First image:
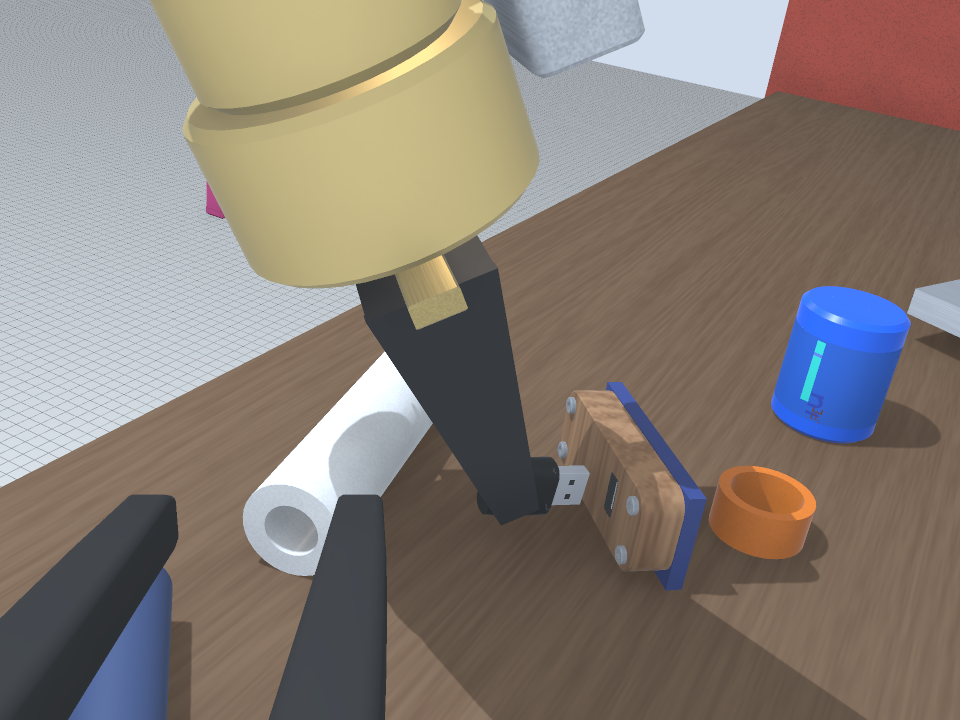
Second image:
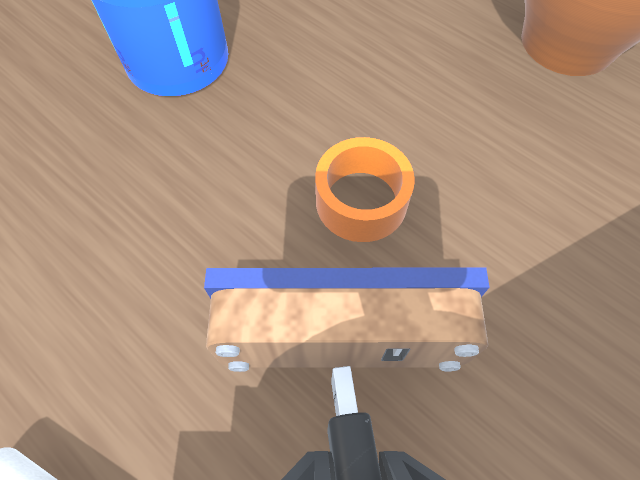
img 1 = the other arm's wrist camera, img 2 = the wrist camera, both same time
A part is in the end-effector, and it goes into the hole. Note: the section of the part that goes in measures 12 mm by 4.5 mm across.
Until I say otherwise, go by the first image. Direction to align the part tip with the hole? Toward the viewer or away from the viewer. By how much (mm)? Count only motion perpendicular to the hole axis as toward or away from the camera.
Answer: 14.5 mm toward
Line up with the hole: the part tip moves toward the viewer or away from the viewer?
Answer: Toward
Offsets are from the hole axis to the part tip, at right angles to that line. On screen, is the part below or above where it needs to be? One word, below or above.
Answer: above
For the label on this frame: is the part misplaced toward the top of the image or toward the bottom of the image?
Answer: Top
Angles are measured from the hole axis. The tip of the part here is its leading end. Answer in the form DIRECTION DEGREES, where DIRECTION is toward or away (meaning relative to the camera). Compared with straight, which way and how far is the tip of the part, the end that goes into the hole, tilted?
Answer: away 9
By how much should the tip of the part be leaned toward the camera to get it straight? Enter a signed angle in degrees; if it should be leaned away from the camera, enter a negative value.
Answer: 9°
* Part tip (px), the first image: (582, 485)
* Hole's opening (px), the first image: (611, 494)
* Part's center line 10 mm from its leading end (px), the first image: (554, 485)
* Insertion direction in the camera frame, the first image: [0.97, 0.01, 0.26]
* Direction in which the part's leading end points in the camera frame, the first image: [0.91, 0.03, 0.41]
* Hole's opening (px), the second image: (395, 354)
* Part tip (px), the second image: (340, 373)
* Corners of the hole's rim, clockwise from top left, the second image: (387, 348), (409, 348), (401, 360), (381, 360)
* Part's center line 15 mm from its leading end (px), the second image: (349, 434)
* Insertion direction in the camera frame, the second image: [0.00, -0.90, 0.45]
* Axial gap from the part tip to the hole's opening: 3.5 mm
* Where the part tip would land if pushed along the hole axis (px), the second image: (340, 360)
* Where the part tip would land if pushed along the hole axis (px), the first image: (592, 484)
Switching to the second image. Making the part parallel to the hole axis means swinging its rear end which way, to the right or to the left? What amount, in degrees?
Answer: 8° left
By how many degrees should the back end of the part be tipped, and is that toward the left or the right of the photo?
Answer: 8°, toward the left.
